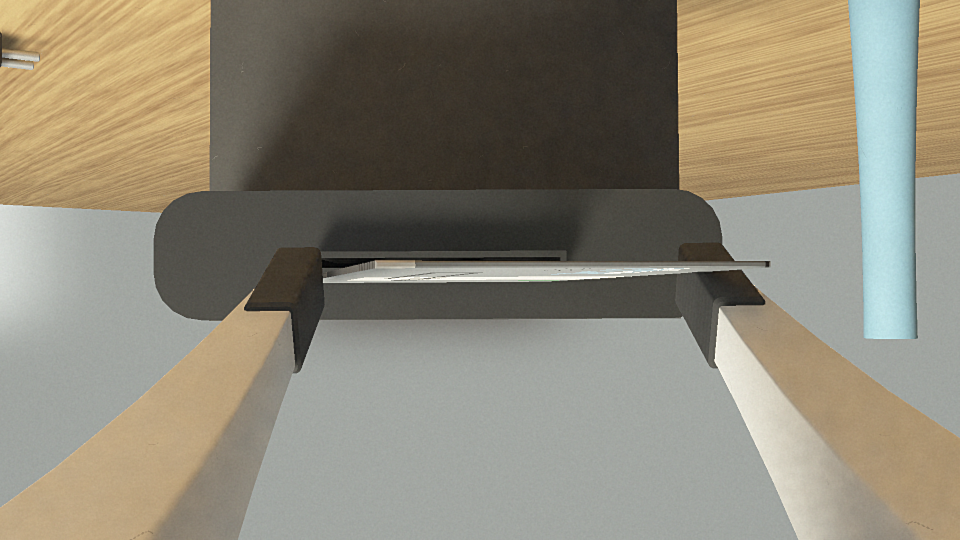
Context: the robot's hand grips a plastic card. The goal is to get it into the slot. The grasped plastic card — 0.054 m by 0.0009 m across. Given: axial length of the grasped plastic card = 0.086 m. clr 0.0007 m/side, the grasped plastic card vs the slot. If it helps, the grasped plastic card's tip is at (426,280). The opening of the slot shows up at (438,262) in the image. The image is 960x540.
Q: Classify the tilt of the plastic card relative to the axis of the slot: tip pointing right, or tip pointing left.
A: left

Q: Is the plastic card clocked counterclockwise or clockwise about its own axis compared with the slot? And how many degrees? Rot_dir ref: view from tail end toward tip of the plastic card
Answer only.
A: 0°

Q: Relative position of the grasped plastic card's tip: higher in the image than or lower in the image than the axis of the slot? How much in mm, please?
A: 4 mm lower

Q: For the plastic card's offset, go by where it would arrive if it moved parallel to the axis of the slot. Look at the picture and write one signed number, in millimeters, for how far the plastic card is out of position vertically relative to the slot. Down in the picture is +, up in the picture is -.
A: +4 mm
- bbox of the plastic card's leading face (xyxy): [305, 277, 538, 283]
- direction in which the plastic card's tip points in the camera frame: [-0.29, 0.04, 0.96]
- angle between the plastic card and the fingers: 28°

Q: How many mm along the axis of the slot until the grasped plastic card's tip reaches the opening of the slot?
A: Hard to tell from nearly end-on: roughly 4 to 26 mm. A side view would help.
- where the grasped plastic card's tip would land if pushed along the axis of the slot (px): (429,281)
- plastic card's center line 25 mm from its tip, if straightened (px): (419,277)
